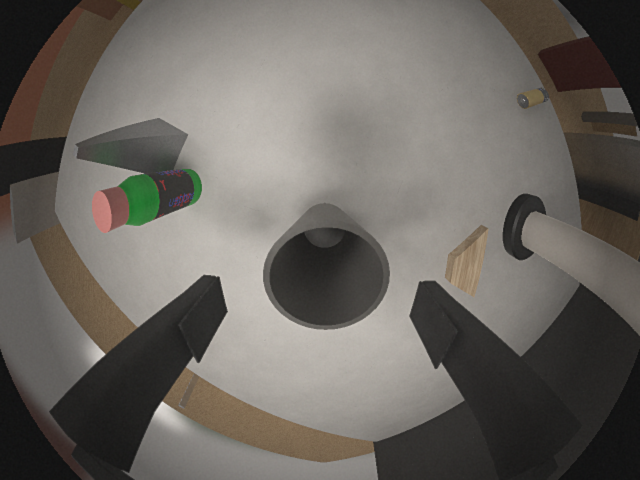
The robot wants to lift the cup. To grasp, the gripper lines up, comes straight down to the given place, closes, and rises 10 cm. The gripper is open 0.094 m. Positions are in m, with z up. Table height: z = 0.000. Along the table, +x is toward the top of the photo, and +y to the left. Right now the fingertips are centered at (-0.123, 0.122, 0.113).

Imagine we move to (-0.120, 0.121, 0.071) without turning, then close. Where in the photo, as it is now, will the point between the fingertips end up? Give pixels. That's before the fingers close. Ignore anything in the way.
(321, 258)

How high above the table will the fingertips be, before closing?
0.071 m

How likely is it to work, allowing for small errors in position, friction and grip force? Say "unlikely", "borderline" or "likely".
likely

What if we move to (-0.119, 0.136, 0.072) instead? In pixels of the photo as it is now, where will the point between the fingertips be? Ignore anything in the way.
(297, 258)

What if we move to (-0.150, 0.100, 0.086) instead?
(354, 310)
